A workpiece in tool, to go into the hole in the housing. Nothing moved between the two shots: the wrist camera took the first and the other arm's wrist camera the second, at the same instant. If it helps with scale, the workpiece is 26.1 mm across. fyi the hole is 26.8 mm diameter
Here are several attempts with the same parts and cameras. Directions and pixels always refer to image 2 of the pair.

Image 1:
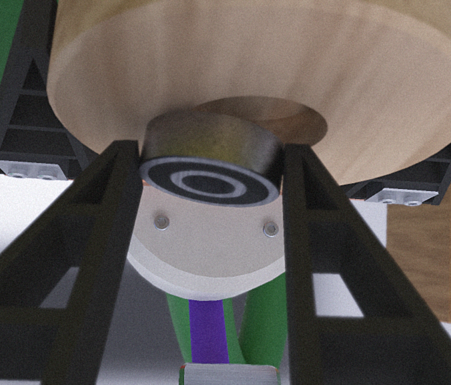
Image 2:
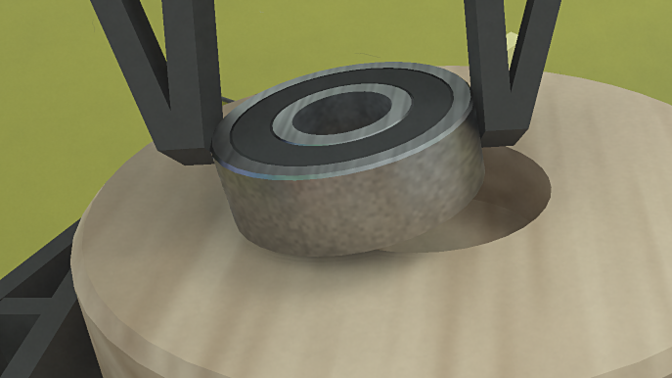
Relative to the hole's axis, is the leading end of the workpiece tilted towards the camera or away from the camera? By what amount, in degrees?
0°

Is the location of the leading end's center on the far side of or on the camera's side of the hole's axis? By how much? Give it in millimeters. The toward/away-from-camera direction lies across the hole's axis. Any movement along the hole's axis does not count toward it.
2.2 mm to the camera's side

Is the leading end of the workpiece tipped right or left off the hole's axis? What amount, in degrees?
7° right

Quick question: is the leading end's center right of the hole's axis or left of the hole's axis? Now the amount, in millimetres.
6.9 mm left
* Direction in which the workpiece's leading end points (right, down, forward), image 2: [0.12, 0.81, 0.57]
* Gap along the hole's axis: 1.8 mm

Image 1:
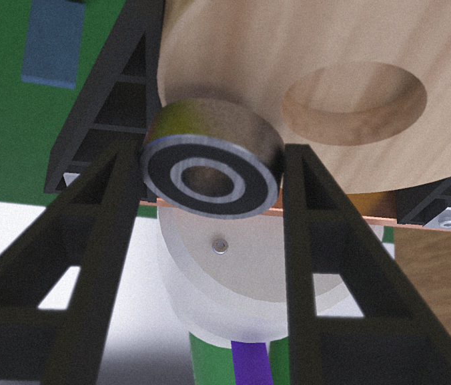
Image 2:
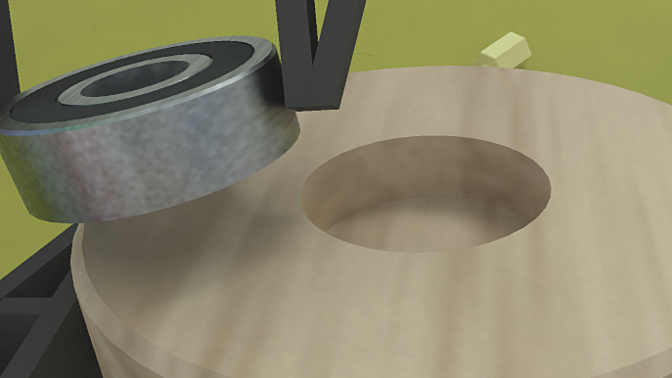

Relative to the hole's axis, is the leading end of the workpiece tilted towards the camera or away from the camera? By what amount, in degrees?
6° towards

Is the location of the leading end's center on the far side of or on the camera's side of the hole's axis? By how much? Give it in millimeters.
1.1 mm to the camera's side

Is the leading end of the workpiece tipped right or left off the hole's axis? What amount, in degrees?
9° right

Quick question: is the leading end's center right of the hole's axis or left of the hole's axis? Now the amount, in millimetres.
25.2 mm left
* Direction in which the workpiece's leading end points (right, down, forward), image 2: [0.17, 0.86, 0.48]
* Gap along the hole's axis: 6.6 mm

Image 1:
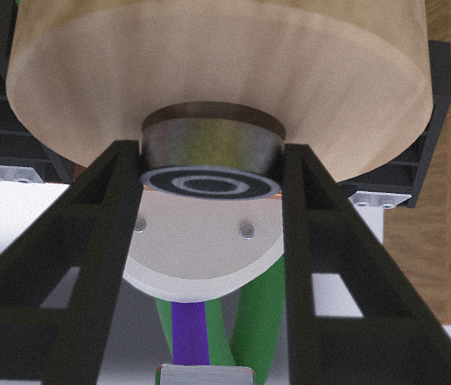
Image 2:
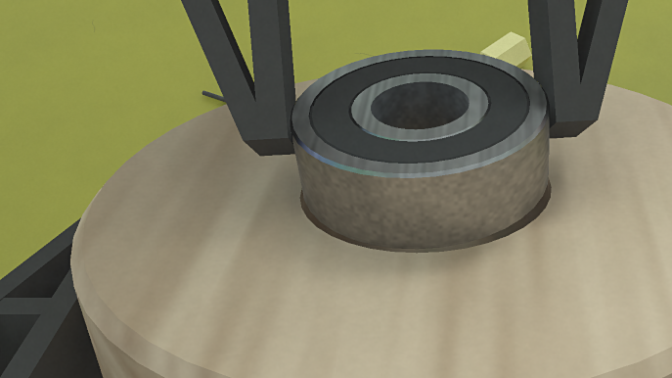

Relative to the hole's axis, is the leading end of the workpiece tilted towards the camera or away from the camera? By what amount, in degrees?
6° away

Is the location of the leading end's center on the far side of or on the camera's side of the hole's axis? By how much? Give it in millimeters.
0.0 mm

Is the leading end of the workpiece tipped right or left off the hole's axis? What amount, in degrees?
2° right

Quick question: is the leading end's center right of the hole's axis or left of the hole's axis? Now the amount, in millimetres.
0.0 mm
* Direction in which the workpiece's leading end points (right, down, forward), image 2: [0.02, 0.77, 0.64]
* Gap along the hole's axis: 1.6 mm

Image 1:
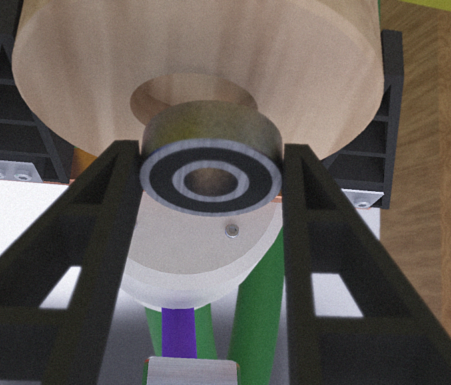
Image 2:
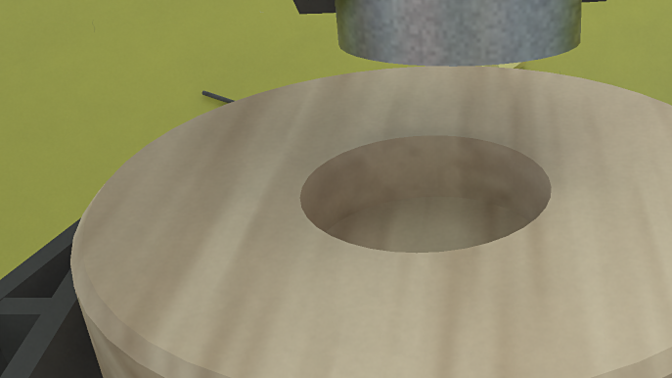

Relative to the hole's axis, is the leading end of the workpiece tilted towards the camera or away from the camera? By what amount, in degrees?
8° towards

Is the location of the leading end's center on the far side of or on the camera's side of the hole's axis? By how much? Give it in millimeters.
9.3 mm to the far side

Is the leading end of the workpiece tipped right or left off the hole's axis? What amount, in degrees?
0°

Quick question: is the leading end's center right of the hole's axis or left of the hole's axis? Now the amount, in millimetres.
4.2 mm right
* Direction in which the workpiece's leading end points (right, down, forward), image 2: [0.01, 0.90, 0.44]
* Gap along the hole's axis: 12.9 mm

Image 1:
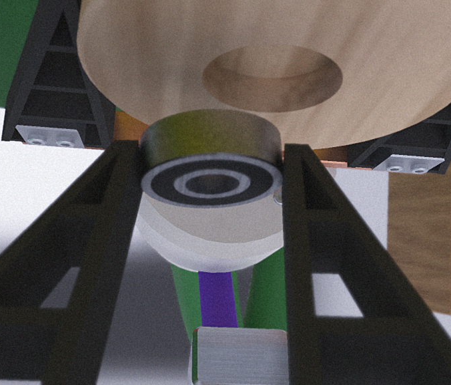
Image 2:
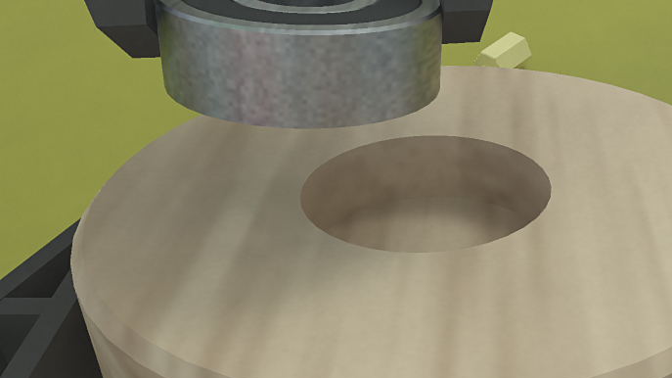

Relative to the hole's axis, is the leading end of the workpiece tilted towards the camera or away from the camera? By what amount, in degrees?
3° towards

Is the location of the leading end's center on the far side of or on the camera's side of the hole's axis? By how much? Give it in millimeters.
0.3 mm to the camera's side

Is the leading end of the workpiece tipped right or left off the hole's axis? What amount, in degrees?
5° left

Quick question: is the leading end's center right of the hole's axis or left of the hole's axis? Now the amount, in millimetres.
11.2 mm left
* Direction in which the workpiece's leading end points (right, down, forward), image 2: [-0.07, 0.86, 0.50]
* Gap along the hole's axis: 12.7 mm
